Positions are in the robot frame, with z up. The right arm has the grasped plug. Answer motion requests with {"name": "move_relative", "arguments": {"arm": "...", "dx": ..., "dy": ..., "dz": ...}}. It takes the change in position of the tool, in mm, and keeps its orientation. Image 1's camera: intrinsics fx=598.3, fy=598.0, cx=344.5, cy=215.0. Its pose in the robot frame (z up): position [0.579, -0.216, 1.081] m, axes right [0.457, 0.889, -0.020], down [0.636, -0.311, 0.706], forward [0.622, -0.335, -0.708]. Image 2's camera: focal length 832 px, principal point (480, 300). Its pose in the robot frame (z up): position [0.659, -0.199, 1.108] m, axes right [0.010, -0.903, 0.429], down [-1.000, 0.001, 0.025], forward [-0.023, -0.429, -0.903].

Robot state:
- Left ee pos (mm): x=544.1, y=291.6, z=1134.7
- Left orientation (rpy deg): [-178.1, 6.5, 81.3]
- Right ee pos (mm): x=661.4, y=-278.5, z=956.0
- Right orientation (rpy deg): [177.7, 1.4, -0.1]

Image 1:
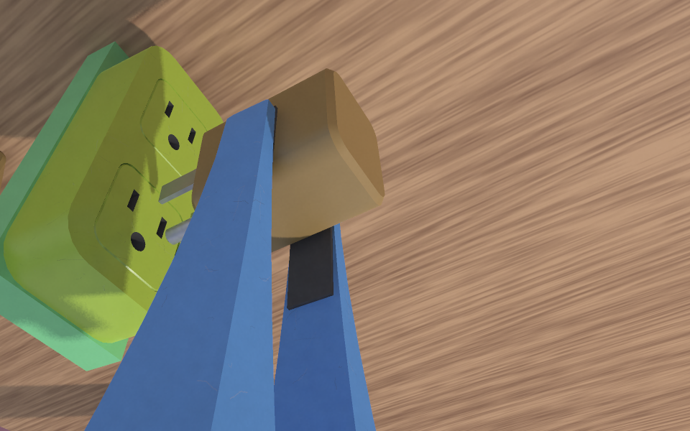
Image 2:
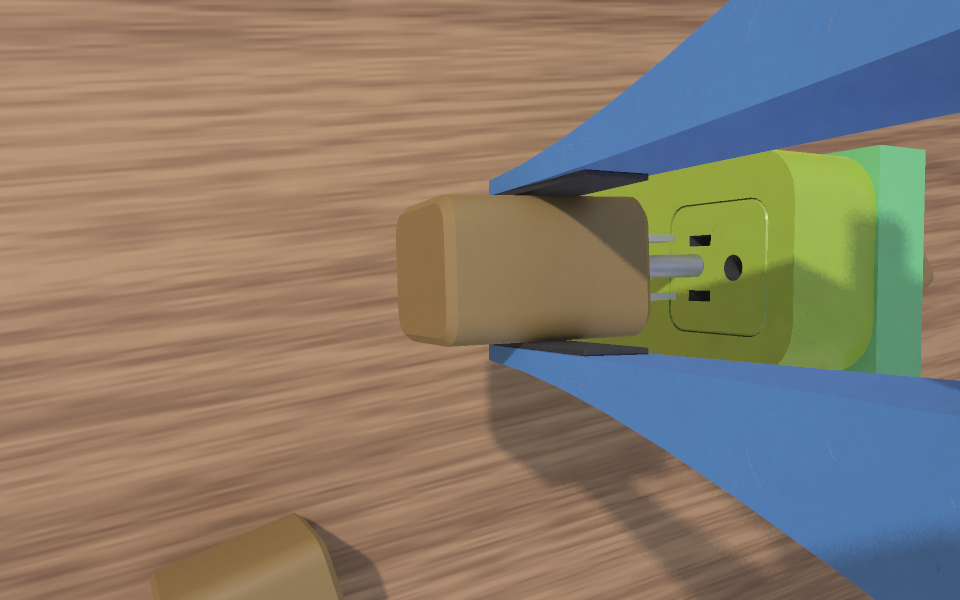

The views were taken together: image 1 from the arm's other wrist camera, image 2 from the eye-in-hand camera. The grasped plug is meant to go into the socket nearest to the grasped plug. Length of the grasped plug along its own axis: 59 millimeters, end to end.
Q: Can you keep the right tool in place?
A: {"name": "move_relative", "arguments": {"arm": "right", "dx": 0.0, "dy": 0.0, "dz": 0.0}}
